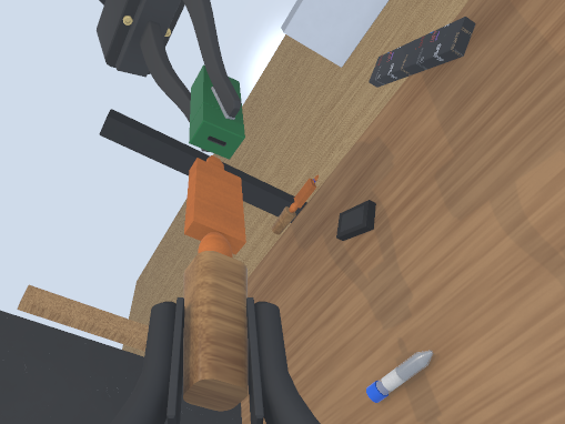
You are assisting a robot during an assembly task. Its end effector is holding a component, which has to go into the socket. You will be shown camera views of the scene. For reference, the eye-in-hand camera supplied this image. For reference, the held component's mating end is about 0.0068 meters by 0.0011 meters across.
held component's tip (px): (215, 157)
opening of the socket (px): (217, 141)
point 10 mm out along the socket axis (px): (217, 158)
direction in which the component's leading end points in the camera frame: [0.00, -0.62, 0.78]

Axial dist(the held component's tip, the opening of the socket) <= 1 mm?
no
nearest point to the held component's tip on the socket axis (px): (217, 154)
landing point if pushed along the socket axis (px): (215, 144)
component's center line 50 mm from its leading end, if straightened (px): (218, 268)

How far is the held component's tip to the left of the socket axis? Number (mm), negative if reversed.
+0.8

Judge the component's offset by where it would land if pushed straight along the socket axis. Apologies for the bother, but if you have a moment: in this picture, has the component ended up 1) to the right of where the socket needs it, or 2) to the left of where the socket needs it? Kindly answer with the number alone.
2

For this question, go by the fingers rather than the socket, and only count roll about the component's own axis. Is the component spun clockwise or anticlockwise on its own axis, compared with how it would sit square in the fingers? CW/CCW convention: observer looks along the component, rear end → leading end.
clockwise

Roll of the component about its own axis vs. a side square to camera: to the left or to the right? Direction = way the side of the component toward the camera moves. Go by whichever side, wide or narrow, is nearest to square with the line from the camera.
right

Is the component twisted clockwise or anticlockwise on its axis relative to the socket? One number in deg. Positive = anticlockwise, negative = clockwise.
-1.3

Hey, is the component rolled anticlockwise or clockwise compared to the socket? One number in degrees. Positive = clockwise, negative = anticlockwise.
+1.3

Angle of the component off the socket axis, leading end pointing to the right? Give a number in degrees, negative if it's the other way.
+0.8

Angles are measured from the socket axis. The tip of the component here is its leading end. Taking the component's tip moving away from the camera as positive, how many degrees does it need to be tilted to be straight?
-7.6°

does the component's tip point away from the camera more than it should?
yes
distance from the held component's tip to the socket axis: 1.7 mm
